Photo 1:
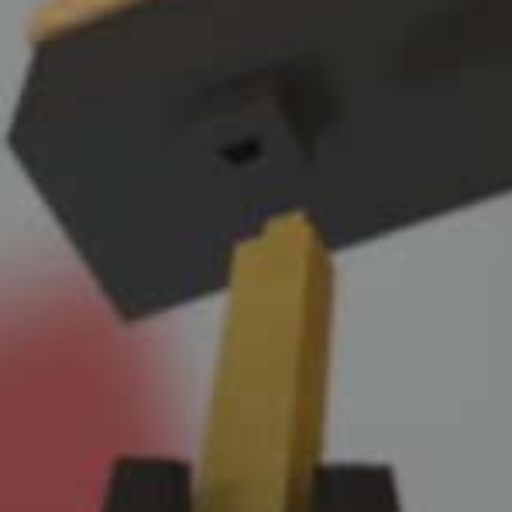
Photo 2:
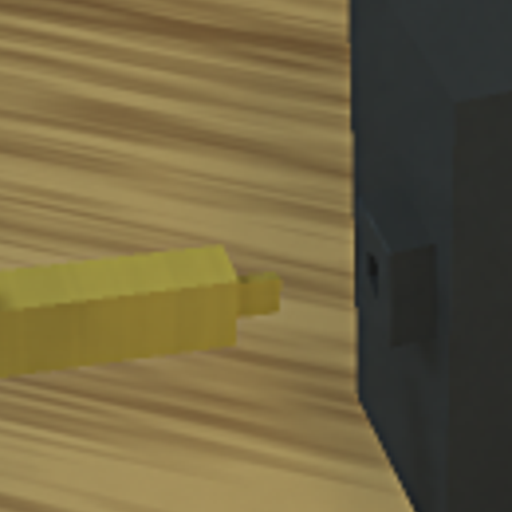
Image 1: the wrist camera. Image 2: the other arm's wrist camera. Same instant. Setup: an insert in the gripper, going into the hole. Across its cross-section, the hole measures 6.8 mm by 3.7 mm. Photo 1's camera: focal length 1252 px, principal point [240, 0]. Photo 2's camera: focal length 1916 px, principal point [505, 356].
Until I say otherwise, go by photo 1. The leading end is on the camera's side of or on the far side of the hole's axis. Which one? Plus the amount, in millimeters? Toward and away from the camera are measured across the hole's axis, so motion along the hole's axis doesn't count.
far side, 4 mm
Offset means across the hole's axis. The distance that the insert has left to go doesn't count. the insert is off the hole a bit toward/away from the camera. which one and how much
away, 4 mm
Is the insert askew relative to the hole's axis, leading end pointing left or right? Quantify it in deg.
right, 6°
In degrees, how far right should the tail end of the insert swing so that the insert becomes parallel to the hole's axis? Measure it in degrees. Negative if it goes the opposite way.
+6
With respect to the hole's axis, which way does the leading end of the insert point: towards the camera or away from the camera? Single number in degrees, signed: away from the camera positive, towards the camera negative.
-3
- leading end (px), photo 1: [290, 222]
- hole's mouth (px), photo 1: [243, 152]
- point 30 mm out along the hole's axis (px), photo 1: [240, 290]
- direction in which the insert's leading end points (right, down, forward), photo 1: [0.11, -0.51, 0.85]
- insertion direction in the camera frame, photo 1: [0.01, -0.47, 0.88]
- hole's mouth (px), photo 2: [372, 272]
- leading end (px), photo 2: [277, 289]
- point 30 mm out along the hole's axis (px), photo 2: [153, 321]
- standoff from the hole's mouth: 12 mm
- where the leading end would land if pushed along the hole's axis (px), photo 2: [358, 270]
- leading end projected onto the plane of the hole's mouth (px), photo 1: [288, 173]
